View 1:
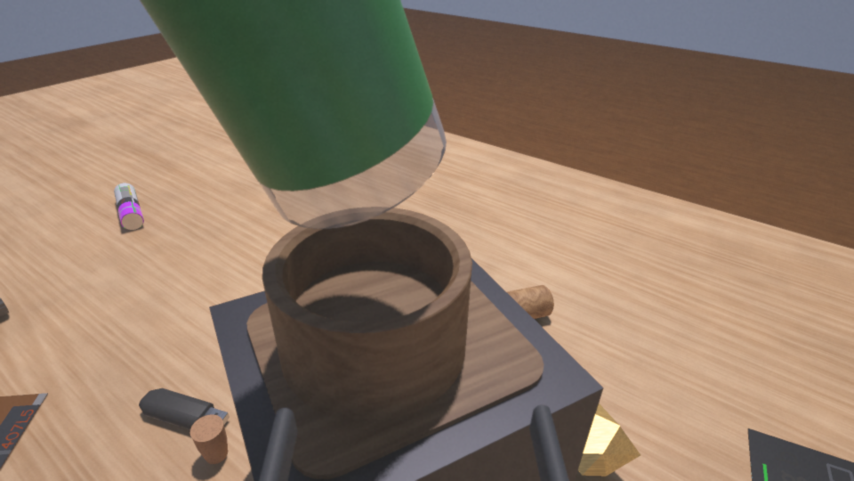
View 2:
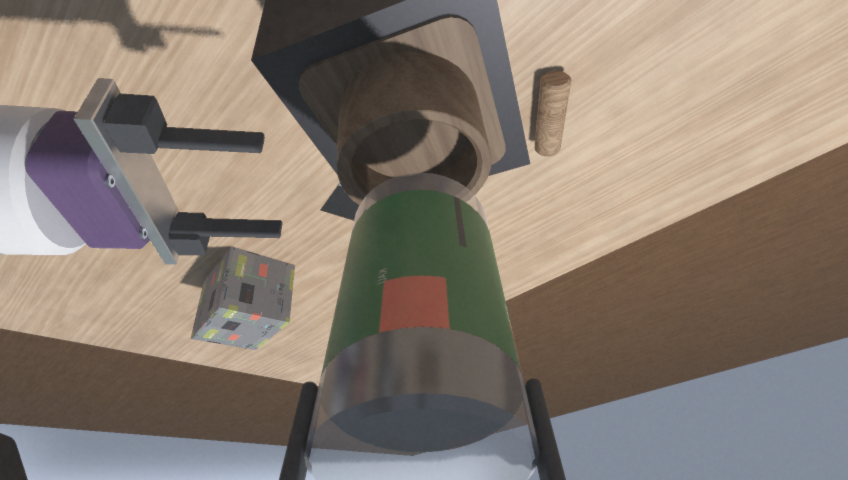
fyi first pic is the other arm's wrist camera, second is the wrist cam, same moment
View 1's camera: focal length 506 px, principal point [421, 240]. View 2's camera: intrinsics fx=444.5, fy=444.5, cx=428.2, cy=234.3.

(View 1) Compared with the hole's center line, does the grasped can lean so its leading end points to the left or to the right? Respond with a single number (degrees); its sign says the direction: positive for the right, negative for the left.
19
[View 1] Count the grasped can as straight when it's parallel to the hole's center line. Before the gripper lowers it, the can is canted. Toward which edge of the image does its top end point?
Left
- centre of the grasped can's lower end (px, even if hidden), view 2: [420, 229]
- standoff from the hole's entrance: 32.0 mm
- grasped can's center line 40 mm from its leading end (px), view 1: [298, 41]
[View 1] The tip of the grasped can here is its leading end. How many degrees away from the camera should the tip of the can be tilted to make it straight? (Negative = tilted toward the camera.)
-5°
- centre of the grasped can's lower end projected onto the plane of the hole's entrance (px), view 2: [415, 171]
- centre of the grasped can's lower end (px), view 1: [361, 171]
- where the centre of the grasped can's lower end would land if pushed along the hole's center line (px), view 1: [367, 258]
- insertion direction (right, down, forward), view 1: [-0.01, 0.83, 0.56]
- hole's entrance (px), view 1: [368, 258]
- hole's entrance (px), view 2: [415, 172]
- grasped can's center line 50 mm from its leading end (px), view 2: [421, 321]
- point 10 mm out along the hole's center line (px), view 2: [416, 189]
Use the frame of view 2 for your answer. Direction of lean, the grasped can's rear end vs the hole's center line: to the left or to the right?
left
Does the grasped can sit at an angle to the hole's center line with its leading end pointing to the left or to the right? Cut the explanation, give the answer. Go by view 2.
right
